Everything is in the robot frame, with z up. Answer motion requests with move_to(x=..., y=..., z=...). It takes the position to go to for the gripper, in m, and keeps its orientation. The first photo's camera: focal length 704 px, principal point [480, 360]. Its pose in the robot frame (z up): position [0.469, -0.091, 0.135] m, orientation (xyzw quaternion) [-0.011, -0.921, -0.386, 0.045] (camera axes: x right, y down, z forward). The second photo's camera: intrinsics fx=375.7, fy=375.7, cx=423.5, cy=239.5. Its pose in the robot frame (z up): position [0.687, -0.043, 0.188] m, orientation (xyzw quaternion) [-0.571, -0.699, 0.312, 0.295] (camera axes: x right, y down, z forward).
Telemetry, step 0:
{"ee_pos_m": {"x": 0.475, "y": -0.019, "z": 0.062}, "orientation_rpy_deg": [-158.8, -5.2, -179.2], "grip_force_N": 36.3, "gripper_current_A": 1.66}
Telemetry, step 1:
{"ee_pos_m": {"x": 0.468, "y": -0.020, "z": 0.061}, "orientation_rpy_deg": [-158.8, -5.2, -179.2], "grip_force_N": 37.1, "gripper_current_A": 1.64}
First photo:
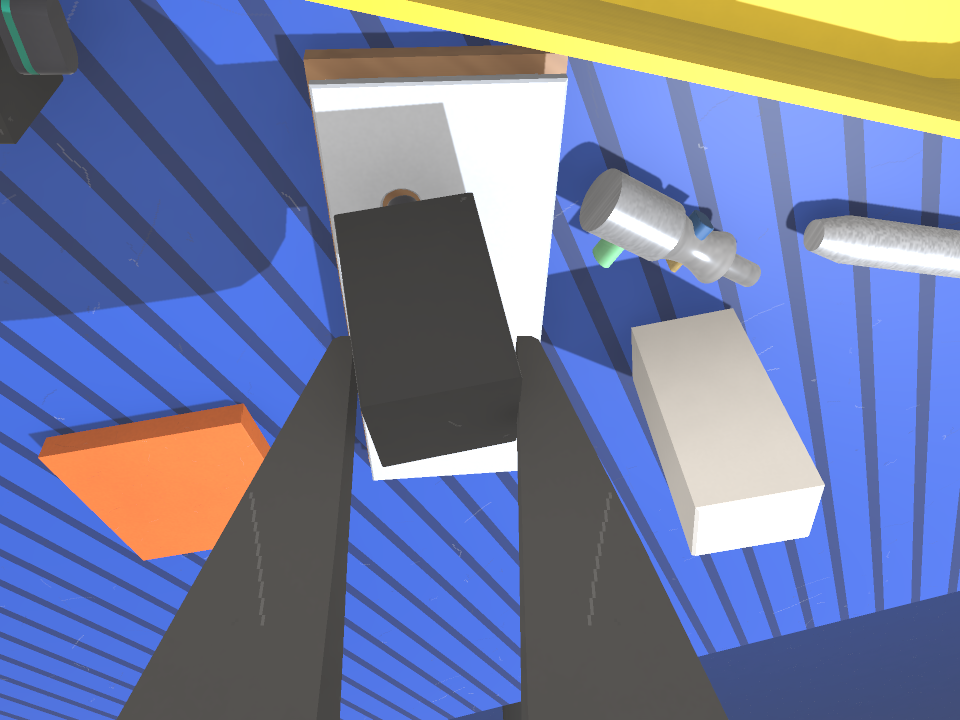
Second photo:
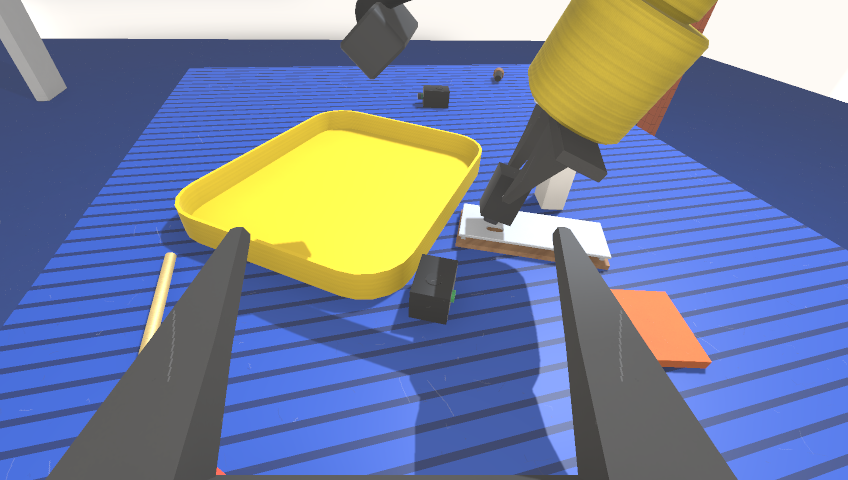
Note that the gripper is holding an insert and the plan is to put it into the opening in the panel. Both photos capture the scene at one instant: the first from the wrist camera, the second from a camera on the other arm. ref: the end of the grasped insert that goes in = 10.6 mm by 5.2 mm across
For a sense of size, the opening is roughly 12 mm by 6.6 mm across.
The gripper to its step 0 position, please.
move_to(x=0.475, y=-0.019, z=0.062)
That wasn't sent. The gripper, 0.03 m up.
move_to(x=0.468, y=-0.020, z=0.091)
